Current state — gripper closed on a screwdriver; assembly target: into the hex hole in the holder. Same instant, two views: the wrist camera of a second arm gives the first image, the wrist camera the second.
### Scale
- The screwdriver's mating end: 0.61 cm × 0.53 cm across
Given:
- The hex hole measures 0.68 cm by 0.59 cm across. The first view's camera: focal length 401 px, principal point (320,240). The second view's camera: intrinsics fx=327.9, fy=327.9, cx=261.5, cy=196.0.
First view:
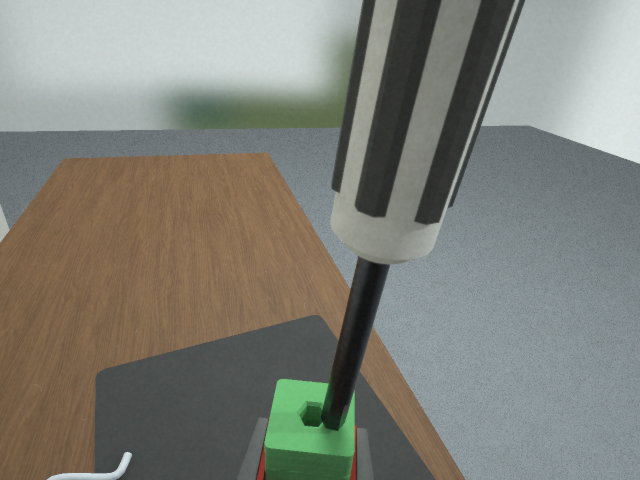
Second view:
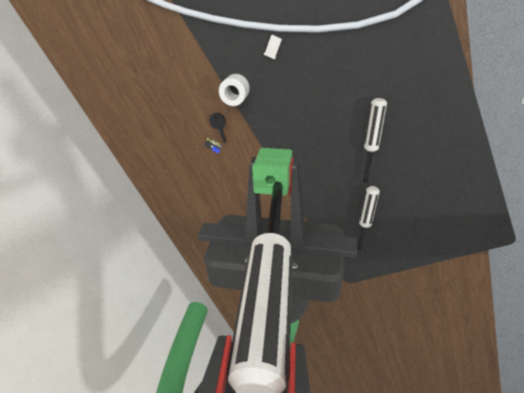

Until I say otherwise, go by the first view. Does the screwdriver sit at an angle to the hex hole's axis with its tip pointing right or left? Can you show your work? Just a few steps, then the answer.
Tip at (332,421)
50 mm back along its center line: (375,254)
If it were straight, that would be at (351,250)
The difference has a component of 24.3 px right
At about 5.45 px/mm, that's 24.3 / 5.45 = 4.5 mm
Its back end leans asin(4.5 / 50) = 5° that way, so its tip points left
Final answer: left
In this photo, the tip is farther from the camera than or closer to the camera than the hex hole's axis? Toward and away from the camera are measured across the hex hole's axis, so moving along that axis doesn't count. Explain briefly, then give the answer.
The first view: tip at (332,421), hex hole at (312,414)
The second view: tip at (278,184), hex hole at (270,180)
Let g be the gap along the axis, d the offset away from the first view's camera, and s the offset to the right in the first view
s ≈ 5.1 mm
In the first view it looks -1.2 mm out along the axis: 0.59 g + 0.81 d - 0.03 s = -1.2
In the second view it looks 0.9 mm out along the axis: 0.55 g - 0.8 d - 0.22 s = 0.9
Solving: g = 0.9 mm, d = -1.9 mm
Final answer: closer
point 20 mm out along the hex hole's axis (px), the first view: (316,358)
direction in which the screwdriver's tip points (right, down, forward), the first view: [-0.14, 0.85, 0.51]
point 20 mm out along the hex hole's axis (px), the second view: (264,199)
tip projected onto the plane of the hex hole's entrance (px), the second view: (278,184)
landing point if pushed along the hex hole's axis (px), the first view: (332,423)
